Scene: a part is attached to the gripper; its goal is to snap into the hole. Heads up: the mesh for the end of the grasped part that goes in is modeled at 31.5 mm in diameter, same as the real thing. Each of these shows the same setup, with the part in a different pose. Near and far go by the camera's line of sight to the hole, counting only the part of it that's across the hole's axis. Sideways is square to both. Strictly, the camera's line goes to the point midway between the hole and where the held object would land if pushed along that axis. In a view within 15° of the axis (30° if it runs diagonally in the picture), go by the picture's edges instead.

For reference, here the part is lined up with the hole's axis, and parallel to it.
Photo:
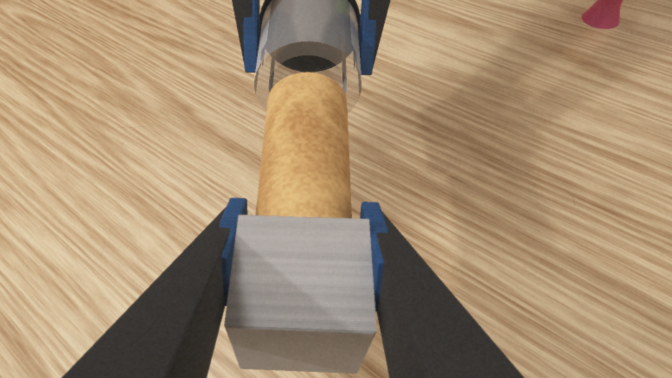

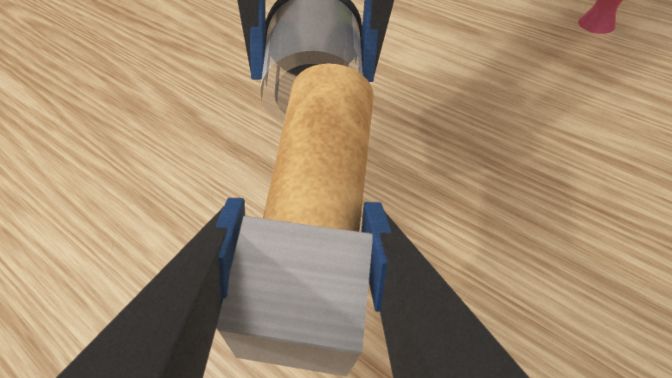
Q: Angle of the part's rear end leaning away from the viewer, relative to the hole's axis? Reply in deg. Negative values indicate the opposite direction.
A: 6
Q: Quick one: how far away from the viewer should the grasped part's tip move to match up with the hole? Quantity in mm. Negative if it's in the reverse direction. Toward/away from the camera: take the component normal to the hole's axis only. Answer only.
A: 12
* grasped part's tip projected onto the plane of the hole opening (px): (331, 71)
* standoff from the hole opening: 14 mm

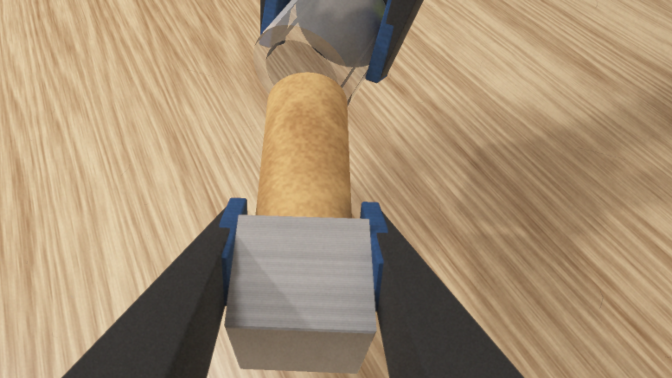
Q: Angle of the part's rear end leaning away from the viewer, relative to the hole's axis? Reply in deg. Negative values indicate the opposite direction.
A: -13
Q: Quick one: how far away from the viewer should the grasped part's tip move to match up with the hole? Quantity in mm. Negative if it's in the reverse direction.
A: -3
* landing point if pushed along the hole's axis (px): (315, 94)
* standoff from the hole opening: 7 mm

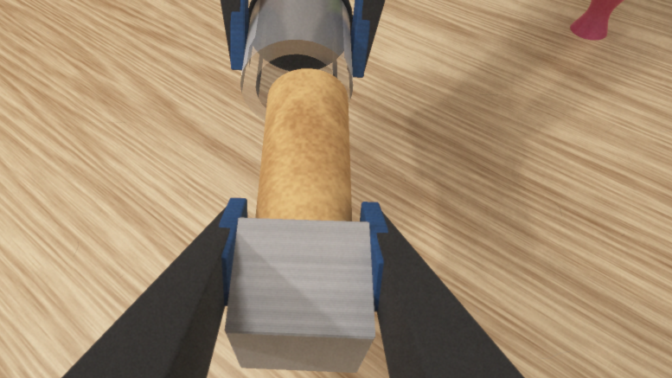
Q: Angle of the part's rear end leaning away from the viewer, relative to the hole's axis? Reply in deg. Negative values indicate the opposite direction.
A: 2
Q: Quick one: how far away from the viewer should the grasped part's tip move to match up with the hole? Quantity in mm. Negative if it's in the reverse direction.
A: -3
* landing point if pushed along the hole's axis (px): (307, 96)
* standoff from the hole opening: 3 mm

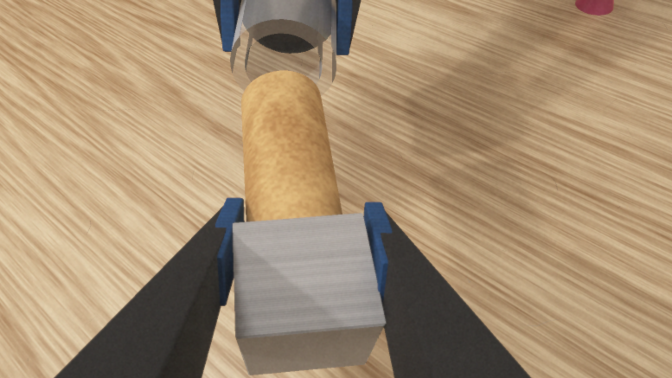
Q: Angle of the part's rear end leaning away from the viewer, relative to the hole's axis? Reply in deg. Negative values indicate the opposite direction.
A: -1
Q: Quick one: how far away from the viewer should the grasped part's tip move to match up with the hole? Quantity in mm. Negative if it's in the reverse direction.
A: -2
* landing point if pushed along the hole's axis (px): (284, 72)
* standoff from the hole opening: 18 mm

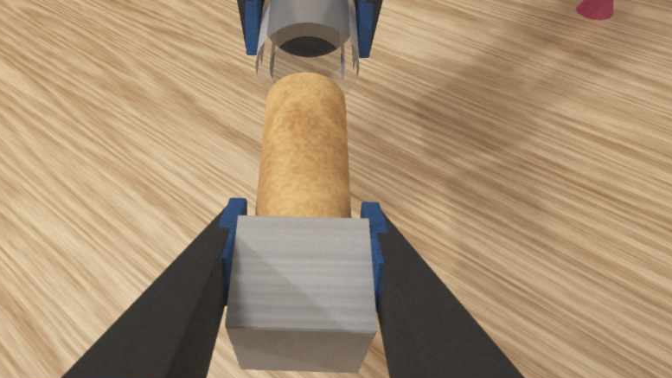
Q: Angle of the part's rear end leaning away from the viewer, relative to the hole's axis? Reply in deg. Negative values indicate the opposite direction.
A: 0
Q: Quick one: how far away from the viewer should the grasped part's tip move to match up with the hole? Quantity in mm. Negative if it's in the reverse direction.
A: 0
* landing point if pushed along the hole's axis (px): (306, 70)
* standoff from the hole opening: 22 mm

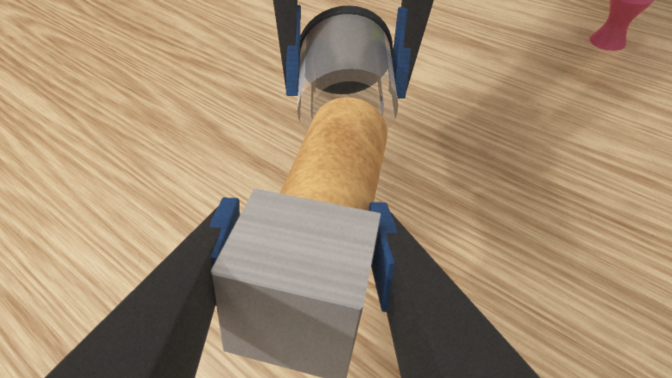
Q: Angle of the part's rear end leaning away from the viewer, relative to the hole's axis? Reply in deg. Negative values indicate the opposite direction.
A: -13
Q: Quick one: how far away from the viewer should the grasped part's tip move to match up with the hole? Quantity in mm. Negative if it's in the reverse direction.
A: 2
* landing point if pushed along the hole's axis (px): (347, 107)
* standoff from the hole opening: 15 mm

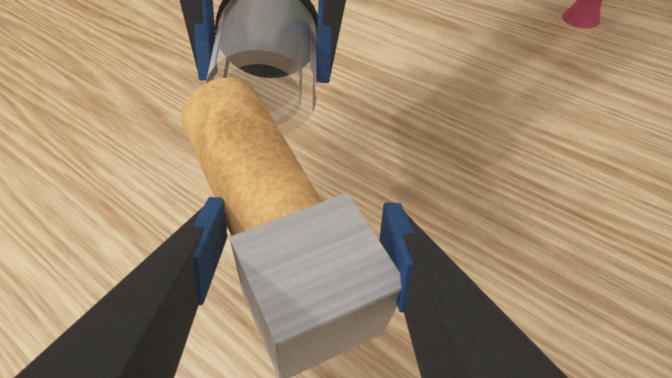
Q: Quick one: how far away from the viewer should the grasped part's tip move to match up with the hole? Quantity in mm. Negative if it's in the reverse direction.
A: -4
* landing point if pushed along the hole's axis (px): (223, 99)
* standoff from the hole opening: 7 mm
